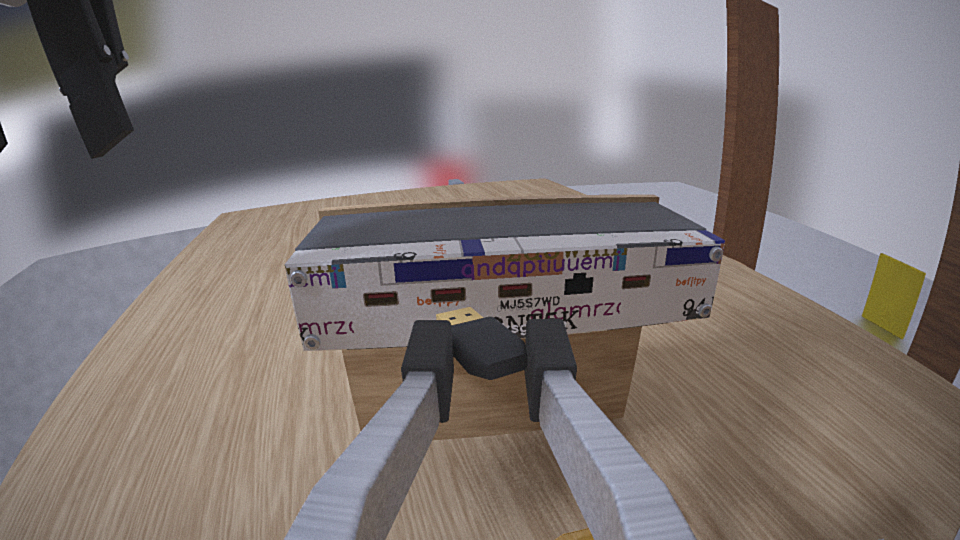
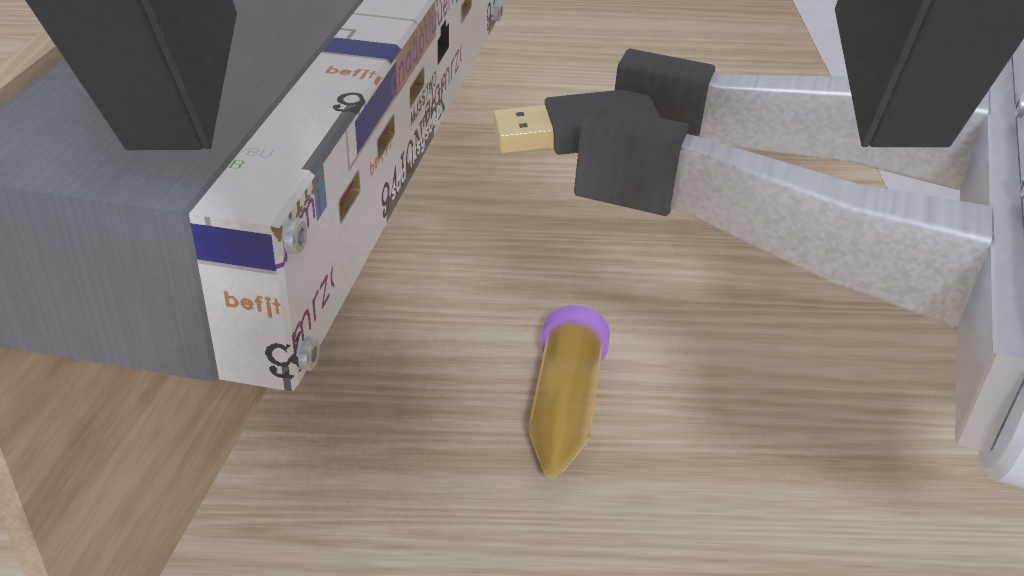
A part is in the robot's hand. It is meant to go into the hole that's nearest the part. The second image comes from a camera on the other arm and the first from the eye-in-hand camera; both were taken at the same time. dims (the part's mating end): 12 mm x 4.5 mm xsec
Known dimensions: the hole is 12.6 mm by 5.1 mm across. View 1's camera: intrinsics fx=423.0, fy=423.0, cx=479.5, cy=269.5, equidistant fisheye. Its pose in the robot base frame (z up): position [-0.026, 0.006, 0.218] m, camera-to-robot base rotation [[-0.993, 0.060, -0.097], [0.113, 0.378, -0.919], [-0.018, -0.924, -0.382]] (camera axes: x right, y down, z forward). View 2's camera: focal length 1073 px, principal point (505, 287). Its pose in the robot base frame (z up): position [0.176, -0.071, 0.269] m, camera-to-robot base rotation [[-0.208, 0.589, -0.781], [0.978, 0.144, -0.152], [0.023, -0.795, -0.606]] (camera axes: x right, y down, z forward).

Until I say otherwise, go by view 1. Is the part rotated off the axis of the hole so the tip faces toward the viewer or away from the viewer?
away

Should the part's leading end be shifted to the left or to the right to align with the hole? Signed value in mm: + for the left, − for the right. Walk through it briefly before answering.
Tip at (453, 316), hole at (448, 295)
Gap along the axis ≈ 25.5 mm
Pushed straight in, it lands at (450, 284)
Its miss has a component of 2.8 px to the right
Scale that way ≈ 2.65 px/mm
Offset = 2.8 / 2.65 = 1.1 mm
So: 1.1

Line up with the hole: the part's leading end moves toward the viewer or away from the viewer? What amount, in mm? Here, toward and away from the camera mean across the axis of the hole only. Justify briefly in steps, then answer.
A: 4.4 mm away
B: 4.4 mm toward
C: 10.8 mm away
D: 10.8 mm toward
View 1: tip at (453, 316), hole at (448, 295)
View 2: tip at (496, 131), hole at (386, 137)
Let g be the gap along the axis, d the offset away from view 1's camera, and s the offset to the right in view 1
s ≈ 1.1 mm
In view 1 it looks 7.0 mm out along the axis: 0.43 g + 0.9 d - 0.01 s = 7.0
In view 2 it looks 24.1 mm out along the axis: 0.96 g + 0.15 d + 0.23 s = 24.1
Solving: g = 25.5 mm, d = -4.4 mm
So: A

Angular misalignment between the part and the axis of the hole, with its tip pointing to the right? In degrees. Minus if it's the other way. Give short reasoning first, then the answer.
Tip at (453, 316)
30 mm back along its center line: (497, 357)
If it were straight, that would be at (460, 371)
The difference has a component of 38.2 px to the right
At about 3.85 px/mm, that's 38.2 / 3.85 = 9.9 mm
Its tail end leans asin(9.9 / 30) = 19° that way, so its tip points to the left
So: -19
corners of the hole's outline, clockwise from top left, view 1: (431, 290), (464, 287), (465, 299), (432, 302)
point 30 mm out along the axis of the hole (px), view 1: (452, 335)
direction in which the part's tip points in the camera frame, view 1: [-0.43, -0.27, 0.86]
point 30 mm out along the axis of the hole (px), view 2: (515, 153)
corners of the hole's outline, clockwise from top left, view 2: (393, 114), (394, 133), (378, 160), (377, 140)
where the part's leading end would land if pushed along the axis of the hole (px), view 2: (386, 117)
